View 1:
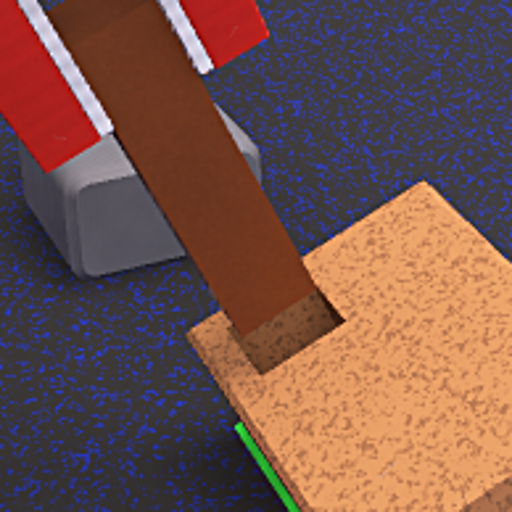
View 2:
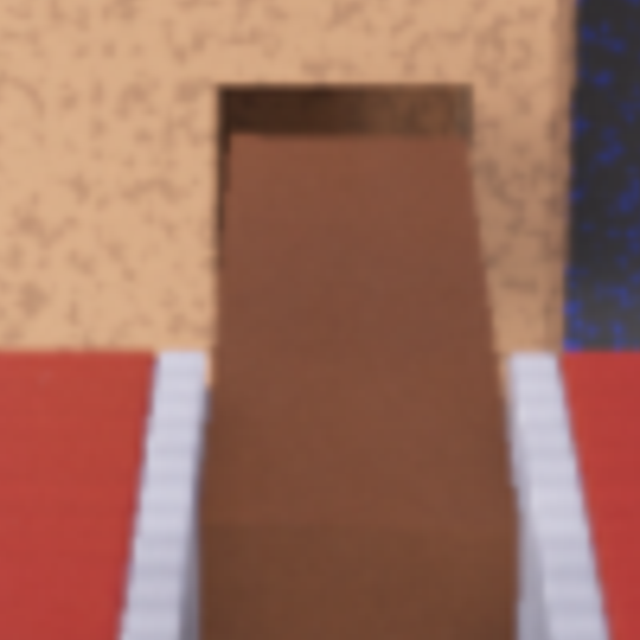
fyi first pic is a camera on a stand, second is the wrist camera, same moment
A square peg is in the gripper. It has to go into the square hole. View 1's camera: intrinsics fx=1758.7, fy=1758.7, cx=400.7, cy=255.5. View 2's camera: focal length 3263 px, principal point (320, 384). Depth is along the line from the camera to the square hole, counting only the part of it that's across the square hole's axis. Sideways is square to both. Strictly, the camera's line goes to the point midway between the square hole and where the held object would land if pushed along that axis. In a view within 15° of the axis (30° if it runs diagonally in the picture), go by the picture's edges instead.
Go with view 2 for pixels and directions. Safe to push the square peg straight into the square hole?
Yes. It's lined up and straight, so slide it straight in.
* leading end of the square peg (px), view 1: (264, 292)
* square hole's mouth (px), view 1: (285, 324)
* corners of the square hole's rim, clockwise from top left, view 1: (226, 328), (308, 275), (346, 321), (260, 377)
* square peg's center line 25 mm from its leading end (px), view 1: (190, 166)
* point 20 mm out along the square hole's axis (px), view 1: (228, 228)
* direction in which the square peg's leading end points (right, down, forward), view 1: [0.37, 0.71, 0.60]
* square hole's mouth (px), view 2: (342, 207)
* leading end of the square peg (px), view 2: (347, 248)
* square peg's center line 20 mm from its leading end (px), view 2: (350, 378)
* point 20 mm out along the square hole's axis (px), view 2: (344, 327)
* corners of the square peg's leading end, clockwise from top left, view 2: (230, 135), (466, 137), (461, 357), (230, 356)
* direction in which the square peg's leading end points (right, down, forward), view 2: [0.00, -0.37, 0.93]
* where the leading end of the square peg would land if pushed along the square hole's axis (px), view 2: (346, 207)
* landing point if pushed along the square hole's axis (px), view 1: (283, 325)
